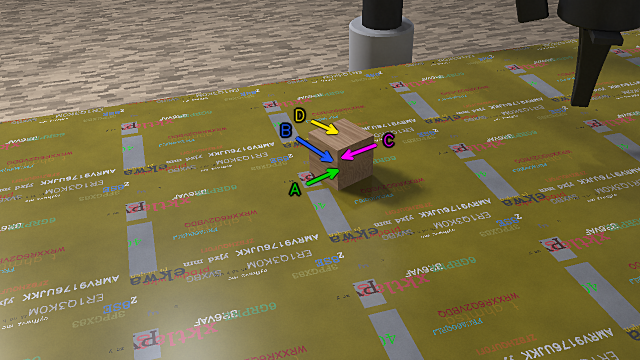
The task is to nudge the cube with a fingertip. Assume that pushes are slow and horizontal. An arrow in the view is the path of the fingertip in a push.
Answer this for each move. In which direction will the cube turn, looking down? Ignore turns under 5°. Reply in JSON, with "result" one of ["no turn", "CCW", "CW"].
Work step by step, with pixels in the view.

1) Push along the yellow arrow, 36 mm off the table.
Center of mass: [340, 153]
Path: [312, 121] to [336, 132]
Looking along the push, its line passes 6 mm left of the center of mass.
Pushing on the left turns it clockwise.
Answer: {"result": "CW"}
